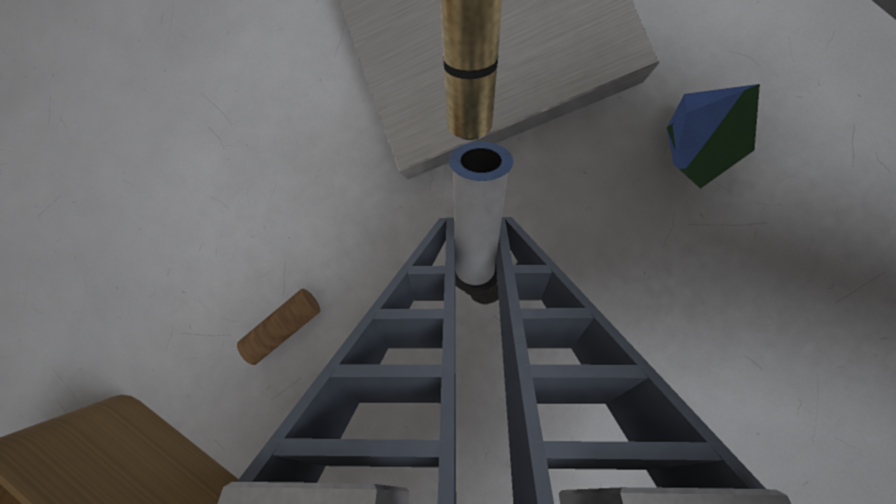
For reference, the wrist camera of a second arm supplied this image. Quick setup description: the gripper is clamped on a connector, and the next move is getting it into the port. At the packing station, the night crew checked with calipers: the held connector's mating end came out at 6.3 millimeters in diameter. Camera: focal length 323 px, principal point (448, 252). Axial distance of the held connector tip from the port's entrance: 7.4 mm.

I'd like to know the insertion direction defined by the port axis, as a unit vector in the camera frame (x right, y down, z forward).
[0.03, 0.62, 0.79]

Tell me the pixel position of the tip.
(469, 129)

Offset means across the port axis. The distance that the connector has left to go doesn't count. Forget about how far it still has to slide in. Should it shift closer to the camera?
No

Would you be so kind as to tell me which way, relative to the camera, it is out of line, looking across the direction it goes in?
Toward the camera

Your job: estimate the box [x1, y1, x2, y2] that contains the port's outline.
[460, 148, 501, 173]

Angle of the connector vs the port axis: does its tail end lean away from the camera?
No

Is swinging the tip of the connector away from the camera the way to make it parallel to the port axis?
No

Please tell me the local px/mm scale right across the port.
6.1

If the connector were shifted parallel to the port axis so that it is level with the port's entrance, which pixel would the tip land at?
(468, 172)

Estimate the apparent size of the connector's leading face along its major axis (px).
31 px

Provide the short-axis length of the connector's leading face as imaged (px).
20 px

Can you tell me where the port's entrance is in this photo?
(480, 160)

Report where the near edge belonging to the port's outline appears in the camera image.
(480, 173)

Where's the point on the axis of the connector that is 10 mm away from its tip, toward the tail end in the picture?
(470, 55)

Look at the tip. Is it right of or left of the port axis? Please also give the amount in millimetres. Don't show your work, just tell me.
Left, 1.9 mm

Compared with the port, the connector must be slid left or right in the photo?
Right

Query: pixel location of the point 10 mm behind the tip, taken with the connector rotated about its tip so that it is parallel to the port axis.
(471, 51)
